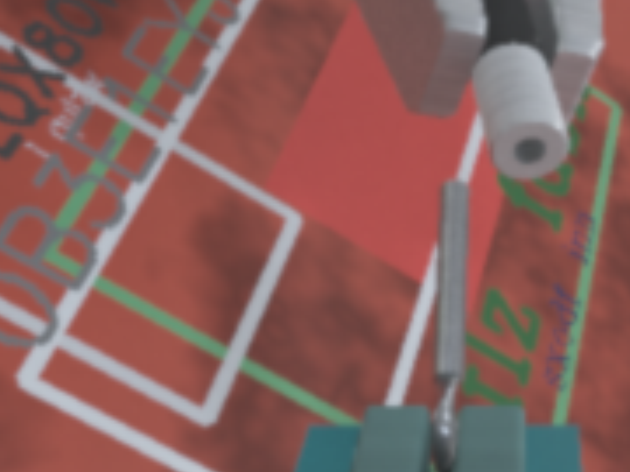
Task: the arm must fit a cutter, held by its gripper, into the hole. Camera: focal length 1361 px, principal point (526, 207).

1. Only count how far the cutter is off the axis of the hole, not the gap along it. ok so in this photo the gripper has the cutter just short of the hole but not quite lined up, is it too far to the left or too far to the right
too far to the left

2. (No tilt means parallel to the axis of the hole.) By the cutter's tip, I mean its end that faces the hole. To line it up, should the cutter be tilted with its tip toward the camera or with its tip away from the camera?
Tilt it 12° with its tip away from the camera.

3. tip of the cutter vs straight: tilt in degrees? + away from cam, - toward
-12°

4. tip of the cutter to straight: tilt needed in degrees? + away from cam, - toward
+12°

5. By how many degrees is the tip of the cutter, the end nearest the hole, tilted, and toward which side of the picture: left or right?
12° to the right

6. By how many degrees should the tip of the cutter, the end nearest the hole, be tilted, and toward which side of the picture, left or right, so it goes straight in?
12° to the left
